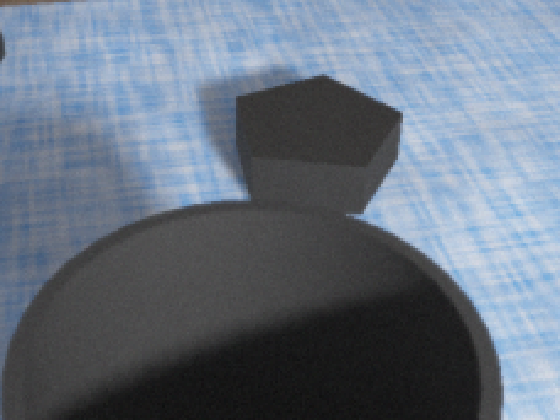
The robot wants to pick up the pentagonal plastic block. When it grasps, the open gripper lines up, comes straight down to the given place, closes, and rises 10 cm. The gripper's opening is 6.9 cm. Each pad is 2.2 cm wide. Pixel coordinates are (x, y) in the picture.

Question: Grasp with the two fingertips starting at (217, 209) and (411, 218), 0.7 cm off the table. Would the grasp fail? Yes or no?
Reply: Yes
